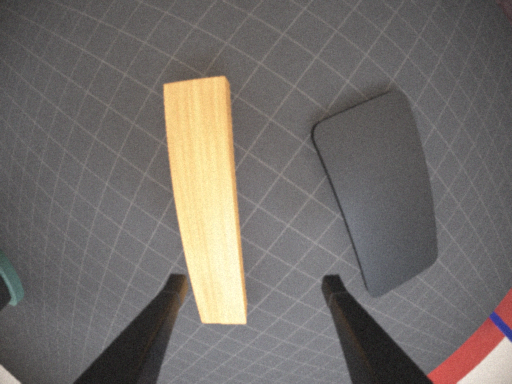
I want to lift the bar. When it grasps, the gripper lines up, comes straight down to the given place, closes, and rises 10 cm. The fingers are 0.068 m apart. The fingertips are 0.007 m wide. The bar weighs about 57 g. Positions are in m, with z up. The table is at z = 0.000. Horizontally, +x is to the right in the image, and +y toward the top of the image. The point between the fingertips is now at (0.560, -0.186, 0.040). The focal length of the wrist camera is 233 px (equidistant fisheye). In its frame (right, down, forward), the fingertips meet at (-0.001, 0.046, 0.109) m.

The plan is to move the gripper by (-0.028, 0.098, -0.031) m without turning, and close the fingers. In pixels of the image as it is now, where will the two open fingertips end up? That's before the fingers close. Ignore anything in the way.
(143, 89) and (266, 82)

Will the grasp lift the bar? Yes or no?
Yes

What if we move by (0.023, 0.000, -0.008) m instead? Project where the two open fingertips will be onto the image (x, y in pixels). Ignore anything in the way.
(233, 274) and (356, 269)

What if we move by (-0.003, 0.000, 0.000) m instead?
(182, 281) and (315, 282)
